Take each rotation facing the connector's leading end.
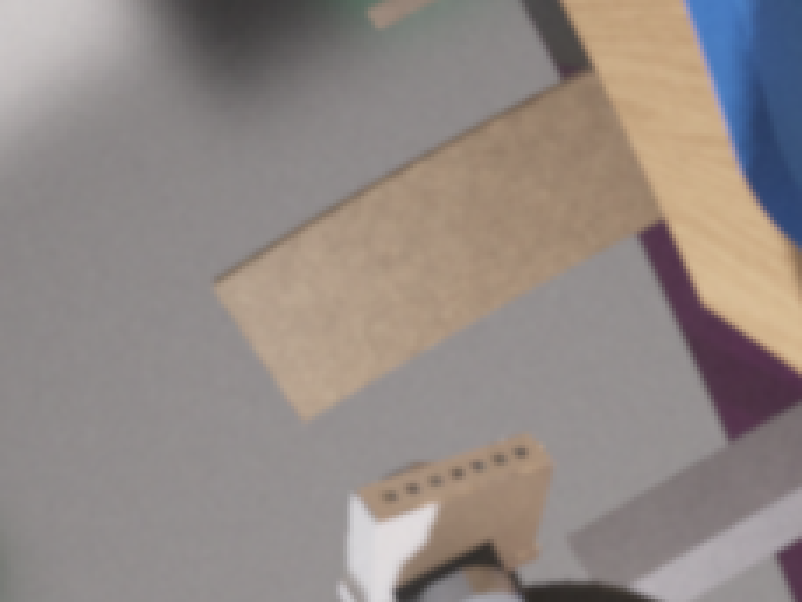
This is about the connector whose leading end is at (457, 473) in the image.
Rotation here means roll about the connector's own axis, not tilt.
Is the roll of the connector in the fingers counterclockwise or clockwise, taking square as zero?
counterclockwise
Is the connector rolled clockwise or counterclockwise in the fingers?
counterclockwise
